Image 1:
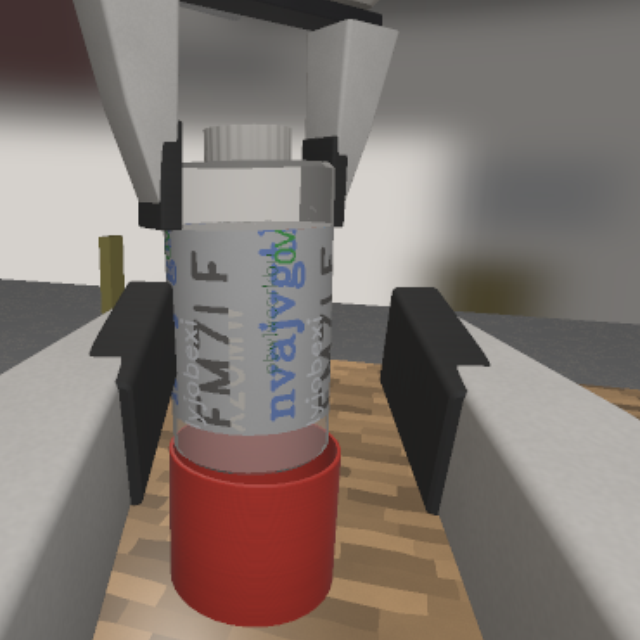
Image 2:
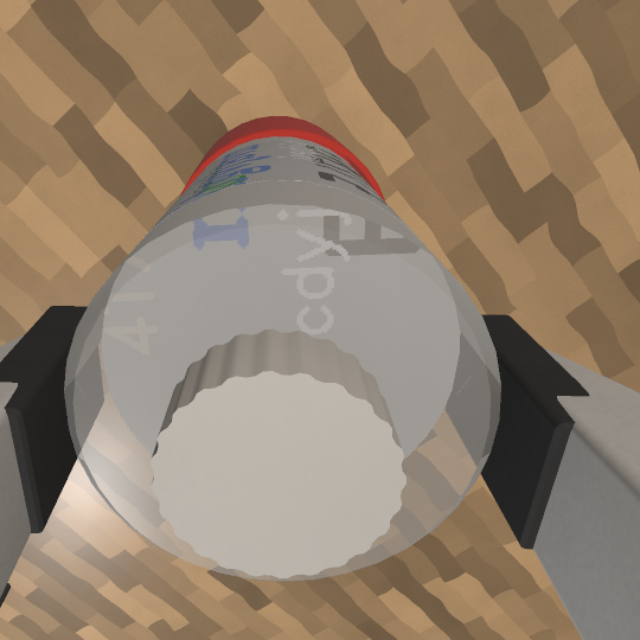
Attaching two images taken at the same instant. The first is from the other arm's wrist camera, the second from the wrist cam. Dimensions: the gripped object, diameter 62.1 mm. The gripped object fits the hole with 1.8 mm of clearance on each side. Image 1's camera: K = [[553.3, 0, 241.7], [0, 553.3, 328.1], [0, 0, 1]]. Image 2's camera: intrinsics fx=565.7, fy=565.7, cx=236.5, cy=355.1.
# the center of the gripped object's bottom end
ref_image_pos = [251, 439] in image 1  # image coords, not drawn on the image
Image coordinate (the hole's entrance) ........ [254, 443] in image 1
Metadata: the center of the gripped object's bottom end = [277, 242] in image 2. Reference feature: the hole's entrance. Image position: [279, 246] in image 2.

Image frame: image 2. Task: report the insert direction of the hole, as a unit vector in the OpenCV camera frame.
[0.03, -0.45, 0.89]
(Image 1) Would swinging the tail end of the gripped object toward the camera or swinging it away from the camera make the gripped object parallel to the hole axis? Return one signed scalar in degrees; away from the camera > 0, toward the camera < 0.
0
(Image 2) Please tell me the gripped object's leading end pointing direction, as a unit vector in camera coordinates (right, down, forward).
[0.07, -0.43, 0.90]
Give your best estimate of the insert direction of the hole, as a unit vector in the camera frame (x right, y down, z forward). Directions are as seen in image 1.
[-0.02, 0.97, 0.24]
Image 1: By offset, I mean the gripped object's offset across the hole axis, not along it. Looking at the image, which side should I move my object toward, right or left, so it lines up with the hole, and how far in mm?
Right, 1.6 mm
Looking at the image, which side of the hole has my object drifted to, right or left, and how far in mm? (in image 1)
Left, 1.6 mm
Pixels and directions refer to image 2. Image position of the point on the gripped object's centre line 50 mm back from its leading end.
[277, 296]
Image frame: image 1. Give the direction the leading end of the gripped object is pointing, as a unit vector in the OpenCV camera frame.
[0.01, 0.97, 0.24]
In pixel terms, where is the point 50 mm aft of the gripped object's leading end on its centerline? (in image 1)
[249, 319]
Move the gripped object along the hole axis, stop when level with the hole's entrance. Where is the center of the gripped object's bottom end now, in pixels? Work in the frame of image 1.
[250, 442]
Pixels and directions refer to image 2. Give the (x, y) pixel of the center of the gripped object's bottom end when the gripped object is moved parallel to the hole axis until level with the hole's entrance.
[277, 241]
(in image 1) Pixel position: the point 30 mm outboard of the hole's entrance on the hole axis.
[257, 372]
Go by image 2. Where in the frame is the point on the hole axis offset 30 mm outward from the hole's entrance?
[283, 277]
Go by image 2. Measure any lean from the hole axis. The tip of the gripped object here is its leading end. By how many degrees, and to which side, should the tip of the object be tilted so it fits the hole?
2° to the left
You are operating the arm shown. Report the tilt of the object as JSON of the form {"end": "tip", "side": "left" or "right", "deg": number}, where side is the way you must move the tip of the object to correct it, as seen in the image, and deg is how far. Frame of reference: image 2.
{"end": "tip", "side": "left", "deg": 2}
